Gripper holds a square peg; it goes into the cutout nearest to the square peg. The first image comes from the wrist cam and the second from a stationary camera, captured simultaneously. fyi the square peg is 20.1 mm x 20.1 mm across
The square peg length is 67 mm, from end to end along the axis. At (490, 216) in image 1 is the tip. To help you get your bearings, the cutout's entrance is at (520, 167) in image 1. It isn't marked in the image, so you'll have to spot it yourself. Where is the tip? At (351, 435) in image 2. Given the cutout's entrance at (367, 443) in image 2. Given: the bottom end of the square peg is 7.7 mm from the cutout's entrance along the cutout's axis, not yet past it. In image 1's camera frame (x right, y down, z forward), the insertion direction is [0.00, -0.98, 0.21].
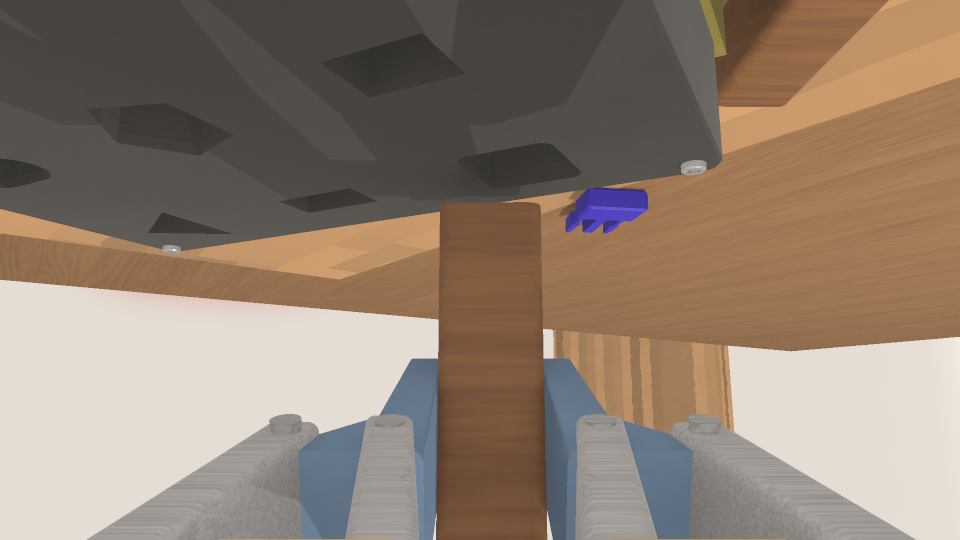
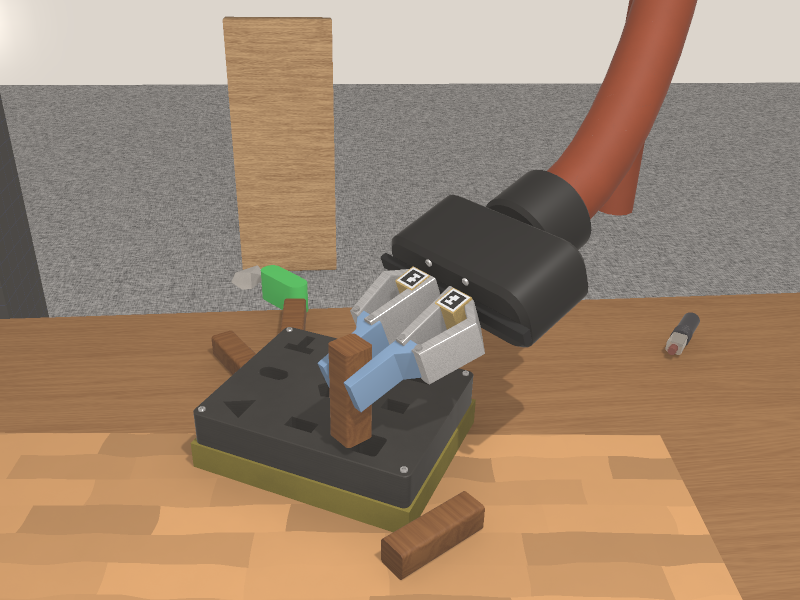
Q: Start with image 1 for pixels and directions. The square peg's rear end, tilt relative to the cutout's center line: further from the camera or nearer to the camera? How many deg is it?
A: 0.0 degrees
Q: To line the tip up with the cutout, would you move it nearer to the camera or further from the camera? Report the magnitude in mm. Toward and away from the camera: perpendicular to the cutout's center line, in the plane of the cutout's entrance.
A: nearer, 8.3 mm
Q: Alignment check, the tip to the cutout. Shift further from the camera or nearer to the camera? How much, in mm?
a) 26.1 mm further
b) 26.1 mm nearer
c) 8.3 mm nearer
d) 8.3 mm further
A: c
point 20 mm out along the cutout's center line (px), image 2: (367, 418)
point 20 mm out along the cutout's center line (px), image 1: (521, 265)
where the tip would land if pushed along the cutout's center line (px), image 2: (351, 444)
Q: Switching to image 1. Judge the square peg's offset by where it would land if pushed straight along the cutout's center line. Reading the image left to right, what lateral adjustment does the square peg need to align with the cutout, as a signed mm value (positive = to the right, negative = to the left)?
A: +6.2 mm
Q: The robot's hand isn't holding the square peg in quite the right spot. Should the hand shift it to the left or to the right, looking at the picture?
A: It should shift it to the right.
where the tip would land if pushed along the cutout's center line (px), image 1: (490, 182)
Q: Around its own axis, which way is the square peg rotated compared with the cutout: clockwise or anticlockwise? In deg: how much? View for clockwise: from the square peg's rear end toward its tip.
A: clockwise, 26.2 degrees
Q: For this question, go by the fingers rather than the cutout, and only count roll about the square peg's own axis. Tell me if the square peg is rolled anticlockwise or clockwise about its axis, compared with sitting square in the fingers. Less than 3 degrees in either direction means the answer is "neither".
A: neither
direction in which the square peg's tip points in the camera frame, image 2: [-0.02, 0.88, 0.47]
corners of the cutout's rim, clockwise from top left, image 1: (450, 159), (548, 140), (584, 175), (496, 189)
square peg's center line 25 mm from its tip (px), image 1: (490, 335)
